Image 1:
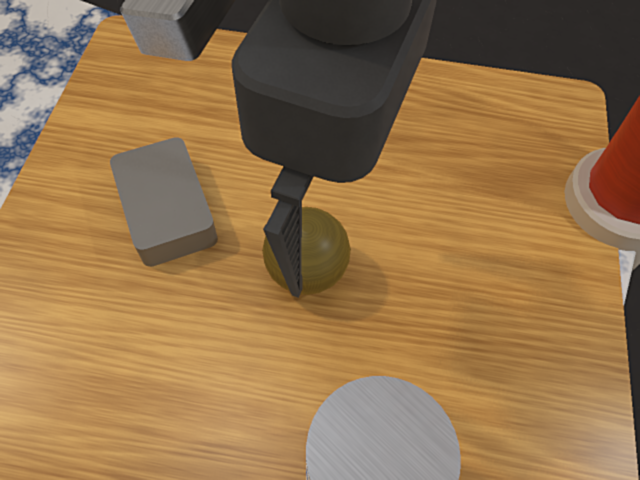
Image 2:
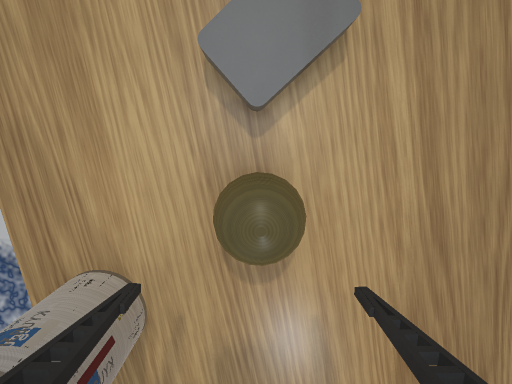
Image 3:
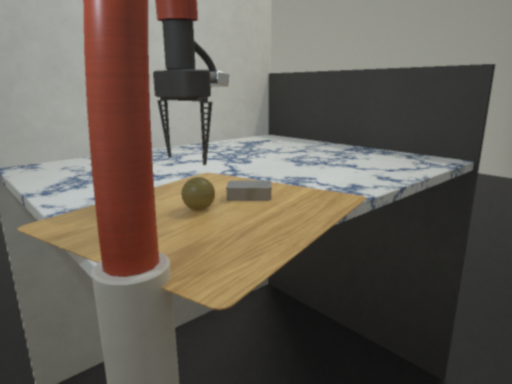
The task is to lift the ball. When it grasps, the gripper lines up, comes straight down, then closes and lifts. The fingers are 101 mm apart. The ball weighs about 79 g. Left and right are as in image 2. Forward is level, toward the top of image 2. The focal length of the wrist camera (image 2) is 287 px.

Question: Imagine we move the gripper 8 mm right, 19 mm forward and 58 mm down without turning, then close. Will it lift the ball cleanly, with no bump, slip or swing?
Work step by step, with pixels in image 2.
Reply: Open fingertips: (184, 217) and (336, 220)
Their height above the table: 38 mm
Way in: clear.
The fingers overlap it by 25 mm from their tips.
Width at the pads: 60 mm
Once gripped, the pads press on it about 10° from head-on.
Weight: about 79 g
Center of mass: (259, 218), 1 mm horizontally from the middle of where it's gripped
The pads can hold that.
Answer: Yes
